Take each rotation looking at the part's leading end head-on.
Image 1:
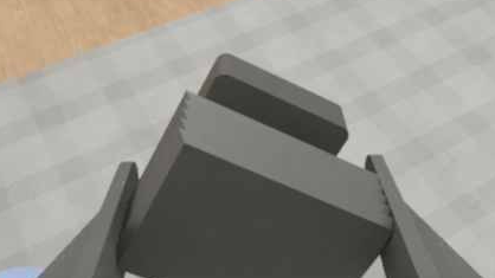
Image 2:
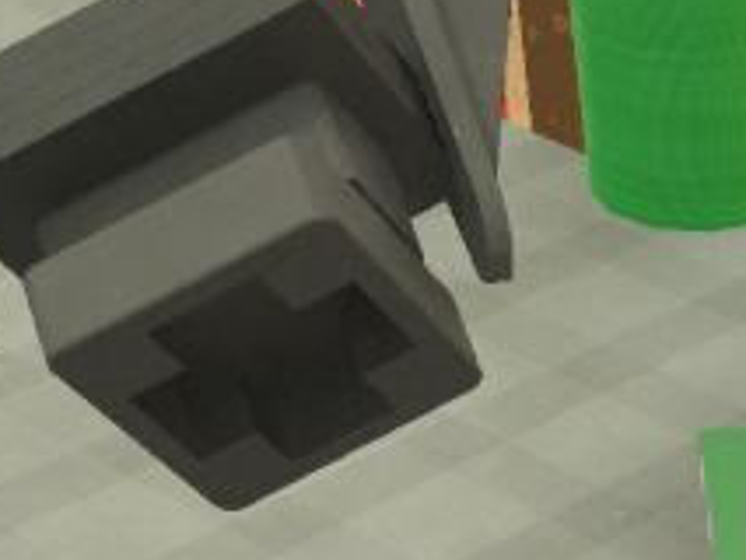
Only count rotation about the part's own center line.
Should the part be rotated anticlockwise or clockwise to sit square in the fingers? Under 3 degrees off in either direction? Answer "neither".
Clockwise
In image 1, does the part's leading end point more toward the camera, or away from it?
Away
